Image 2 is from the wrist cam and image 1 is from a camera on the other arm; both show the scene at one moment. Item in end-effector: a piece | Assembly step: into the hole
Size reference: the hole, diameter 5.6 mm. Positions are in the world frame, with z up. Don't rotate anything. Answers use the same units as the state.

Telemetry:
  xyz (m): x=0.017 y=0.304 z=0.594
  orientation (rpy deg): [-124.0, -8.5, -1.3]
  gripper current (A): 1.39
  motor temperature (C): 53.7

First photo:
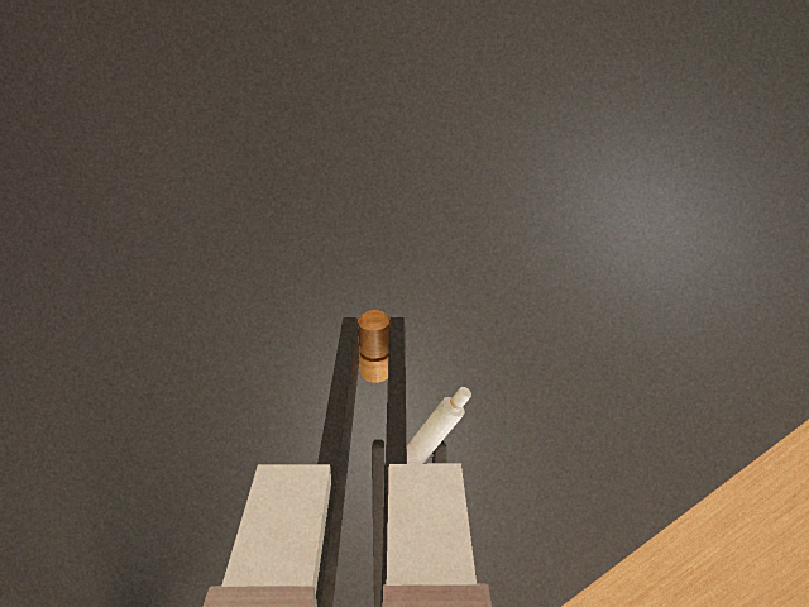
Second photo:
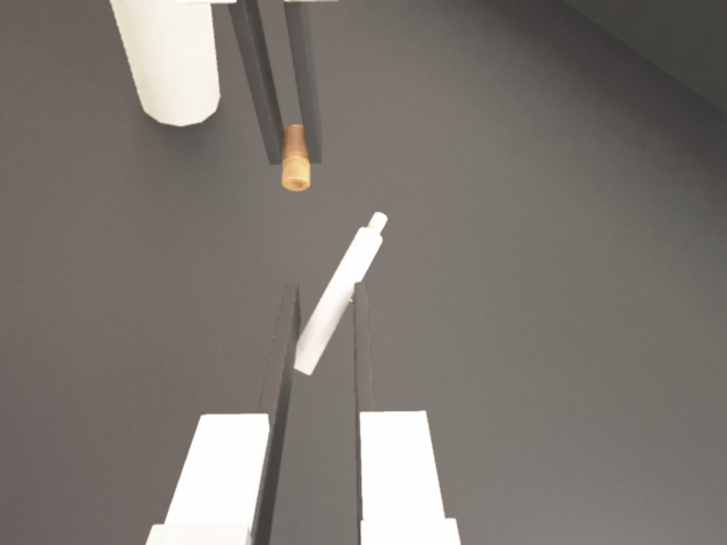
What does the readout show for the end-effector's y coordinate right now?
0.304 m
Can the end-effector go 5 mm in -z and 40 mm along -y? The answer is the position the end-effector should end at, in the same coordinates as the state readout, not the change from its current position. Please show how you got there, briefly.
Now at x=0.017 y=0.304 z=0.594
Move by x=0.000 y=-0.040 z=-0.005
x: 0.017 + 0.000 = 0.017
y: 0.304 - 0.040 = 0.264
z: 0.594 - 0.005 = 0.589
Final answer: x=0.017 y=0.264 z=0.589
